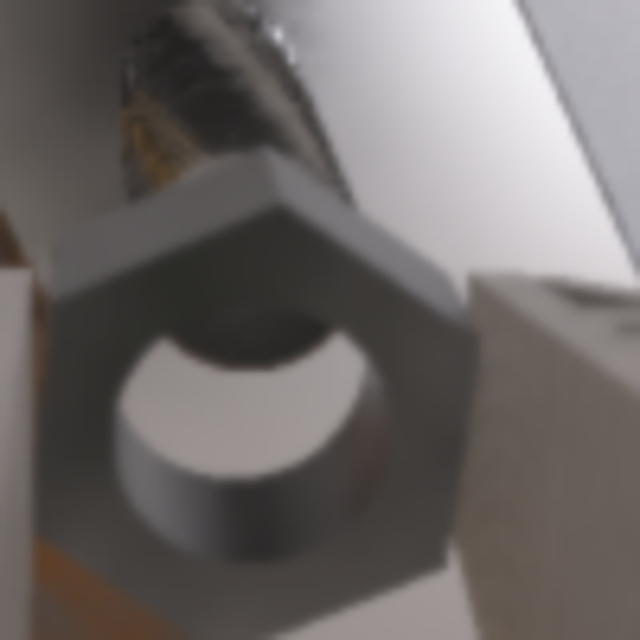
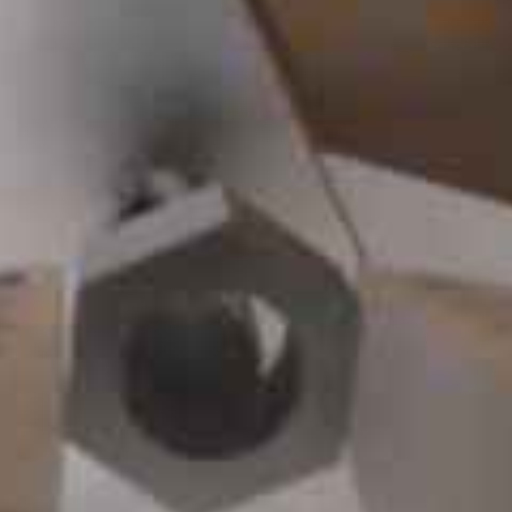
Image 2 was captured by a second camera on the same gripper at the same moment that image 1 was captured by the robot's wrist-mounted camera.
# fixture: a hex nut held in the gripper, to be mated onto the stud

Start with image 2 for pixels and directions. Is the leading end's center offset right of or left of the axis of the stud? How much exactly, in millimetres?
right, 1.5 mm
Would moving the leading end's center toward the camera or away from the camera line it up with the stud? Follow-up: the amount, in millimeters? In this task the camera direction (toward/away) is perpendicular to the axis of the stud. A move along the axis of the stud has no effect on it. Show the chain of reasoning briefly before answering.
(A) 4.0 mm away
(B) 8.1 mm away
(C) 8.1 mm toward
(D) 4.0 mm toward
Image 2: leading end at (201, 325), stud at (188, 368)
Image 1: leading end at (237, 360), stud at (251, 265)
Let g be the gap along the axis, d the offset away from image 2's camera, and s the offset to the right in image 2
s ≈ 1.5 mm
In image 2 it looks -3.0 mm out along the axis: 0.37 g + 0.93 d - 0.02 s = -3.0
In image 1 it looks 4.4 mm out along the axis: 0.31 g - 0.95 d - 0.06 s = 4.4
Solving: g = 2.1 mm, d = -4.0 mm
Answer: A
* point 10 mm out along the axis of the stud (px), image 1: (267, 332)
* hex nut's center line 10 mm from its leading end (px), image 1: (252, 436)
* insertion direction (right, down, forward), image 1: [0.01, -0.30, 0.95]
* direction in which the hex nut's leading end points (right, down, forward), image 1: [0.01, -0.30, 0.95]
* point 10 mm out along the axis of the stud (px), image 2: (196, 420)
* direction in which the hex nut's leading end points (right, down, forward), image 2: [0.01, -0.30, 0.95]
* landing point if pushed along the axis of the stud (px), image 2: (199, 315)
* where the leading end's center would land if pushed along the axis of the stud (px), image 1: (234, 346)
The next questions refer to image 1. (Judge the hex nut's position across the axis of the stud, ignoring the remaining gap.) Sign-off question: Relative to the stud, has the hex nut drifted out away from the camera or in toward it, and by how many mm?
Out away from the camera, 3.9 mm
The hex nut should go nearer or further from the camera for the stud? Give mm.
Nearer, 3.9 mm.
